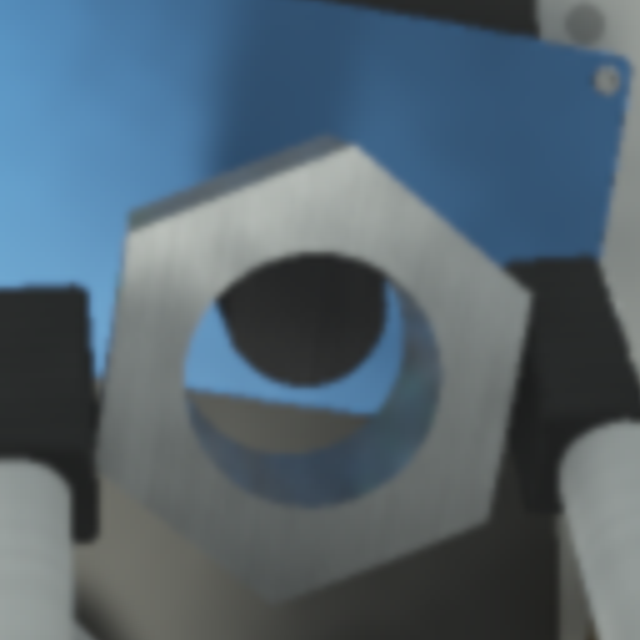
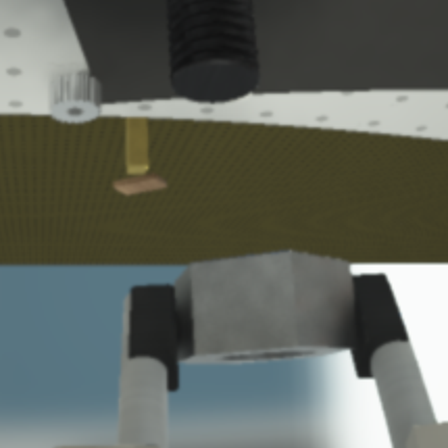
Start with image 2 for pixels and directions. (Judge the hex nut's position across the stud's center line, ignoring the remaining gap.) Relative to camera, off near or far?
Far
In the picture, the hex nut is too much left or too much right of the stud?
Too much right
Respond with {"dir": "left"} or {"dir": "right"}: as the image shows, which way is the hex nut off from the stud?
{"dir": "right"}
